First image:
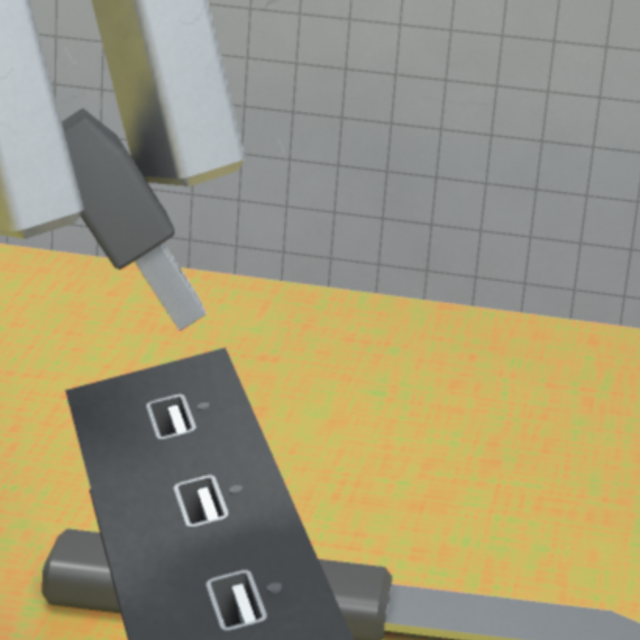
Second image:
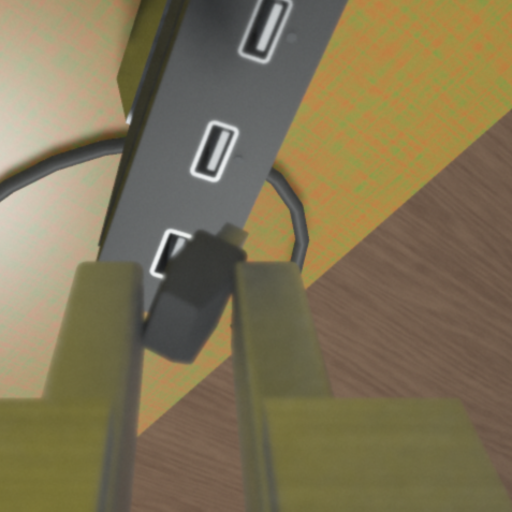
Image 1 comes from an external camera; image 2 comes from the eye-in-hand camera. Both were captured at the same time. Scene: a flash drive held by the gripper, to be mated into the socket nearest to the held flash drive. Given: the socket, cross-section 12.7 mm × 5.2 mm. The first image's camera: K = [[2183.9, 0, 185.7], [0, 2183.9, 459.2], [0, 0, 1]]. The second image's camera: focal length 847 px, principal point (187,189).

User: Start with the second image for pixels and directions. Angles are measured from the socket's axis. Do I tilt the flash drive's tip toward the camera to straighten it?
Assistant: Yes.

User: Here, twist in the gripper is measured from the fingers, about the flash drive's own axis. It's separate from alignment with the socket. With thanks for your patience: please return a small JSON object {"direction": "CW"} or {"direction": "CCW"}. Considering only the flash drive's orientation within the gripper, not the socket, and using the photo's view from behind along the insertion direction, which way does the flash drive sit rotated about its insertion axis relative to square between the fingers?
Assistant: {"direction": "CW"}

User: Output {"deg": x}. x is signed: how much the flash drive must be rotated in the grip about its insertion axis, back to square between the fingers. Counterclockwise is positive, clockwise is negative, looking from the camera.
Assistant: {"deg": 21}

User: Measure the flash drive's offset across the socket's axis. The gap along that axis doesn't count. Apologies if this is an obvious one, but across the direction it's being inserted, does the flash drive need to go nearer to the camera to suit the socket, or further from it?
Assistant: nearer

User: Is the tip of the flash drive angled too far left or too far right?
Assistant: Too far right

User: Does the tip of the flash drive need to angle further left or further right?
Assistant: Further left

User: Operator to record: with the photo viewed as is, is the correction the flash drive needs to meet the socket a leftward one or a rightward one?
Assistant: Leftward

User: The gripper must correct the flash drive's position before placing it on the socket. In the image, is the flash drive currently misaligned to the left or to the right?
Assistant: To the right
